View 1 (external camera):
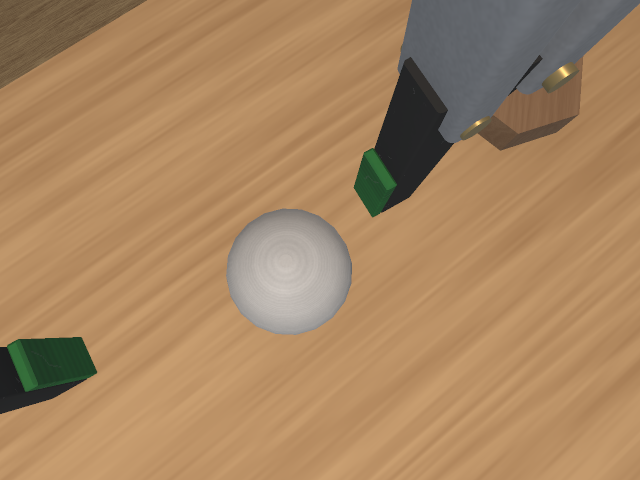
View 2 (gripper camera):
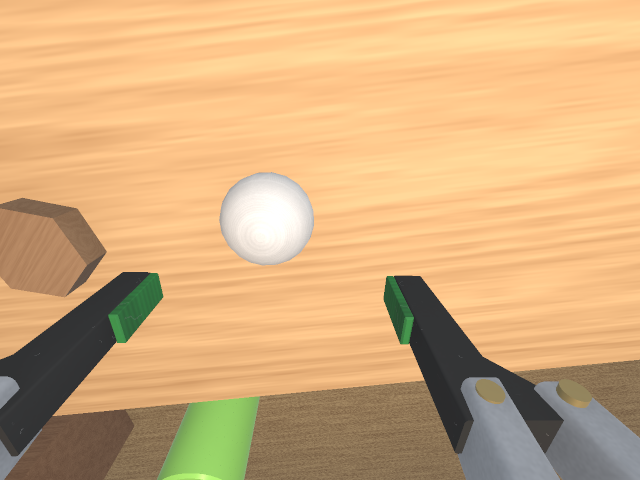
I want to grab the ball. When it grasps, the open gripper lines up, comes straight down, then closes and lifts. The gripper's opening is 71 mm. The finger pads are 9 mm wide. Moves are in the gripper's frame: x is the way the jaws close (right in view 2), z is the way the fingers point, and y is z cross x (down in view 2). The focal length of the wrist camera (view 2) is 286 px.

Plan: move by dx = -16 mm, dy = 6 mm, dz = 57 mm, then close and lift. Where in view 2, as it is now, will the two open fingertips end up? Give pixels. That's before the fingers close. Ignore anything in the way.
(186, 233) and (327, 235)

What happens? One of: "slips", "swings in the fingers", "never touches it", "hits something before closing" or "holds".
slips

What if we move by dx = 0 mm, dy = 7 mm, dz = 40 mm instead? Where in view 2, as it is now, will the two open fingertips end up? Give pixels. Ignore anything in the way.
(207, 248) and (362, 250)

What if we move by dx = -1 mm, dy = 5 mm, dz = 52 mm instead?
(213, 236) and (357, 238)
